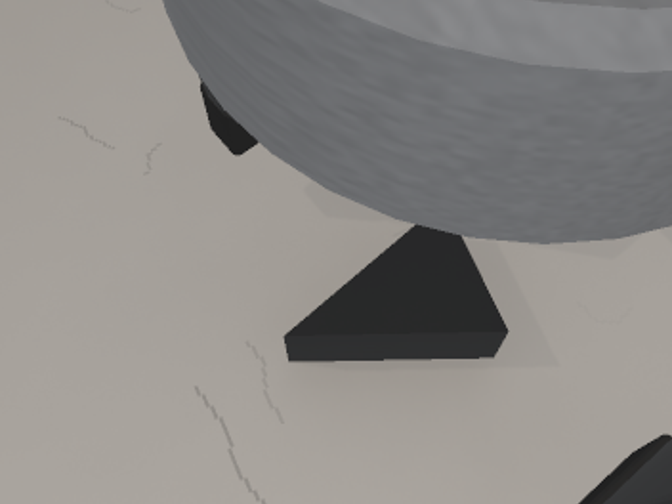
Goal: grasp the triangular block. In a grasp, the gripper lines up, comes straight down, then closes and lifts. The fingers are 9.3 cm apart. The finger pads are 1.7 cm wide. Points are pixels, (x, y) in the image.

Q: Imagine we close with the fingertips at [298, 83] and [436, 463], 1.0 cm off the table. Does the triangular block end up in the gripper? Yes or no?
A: Yes
